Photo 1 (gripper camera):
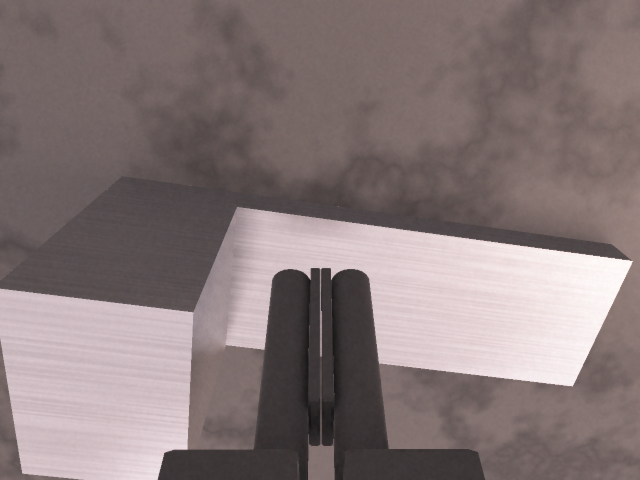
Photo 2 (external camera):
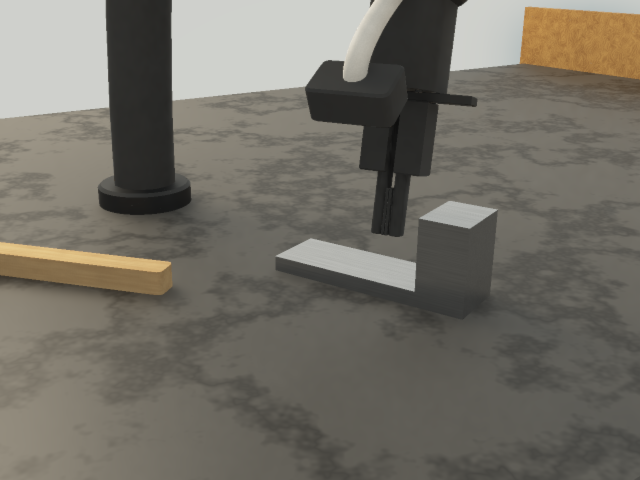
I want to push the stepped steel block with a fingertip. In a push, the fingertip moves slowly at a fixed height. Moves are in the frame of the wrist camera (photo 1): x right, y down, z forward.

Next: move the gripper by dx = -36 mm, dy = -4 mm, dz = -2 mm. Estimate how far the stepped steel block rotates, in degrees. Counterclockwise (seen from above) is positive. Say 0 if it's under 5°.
13

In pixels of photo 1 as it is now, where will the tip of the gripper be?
(157, 275)

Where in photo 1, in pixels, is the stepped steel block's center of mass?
(260, 304)

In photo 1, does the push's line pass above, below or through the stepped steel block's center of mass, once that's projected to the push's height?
Above it

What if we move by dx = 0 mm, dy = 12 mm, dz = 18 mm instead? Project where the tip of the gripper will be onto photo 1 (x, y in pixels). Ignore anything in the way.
(320, 328)

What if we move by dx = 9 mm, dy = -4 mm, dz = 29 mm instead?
(353, 266)

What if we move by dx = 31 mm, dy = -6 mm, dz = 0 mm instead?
(459, 267)

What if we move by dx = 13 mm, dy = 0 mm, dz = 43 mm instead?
(362, 277)

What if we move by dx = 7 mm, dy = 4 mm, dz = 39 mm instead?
(344, 291)

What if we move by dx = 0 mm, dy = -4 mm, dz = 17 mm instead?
(320, 268)
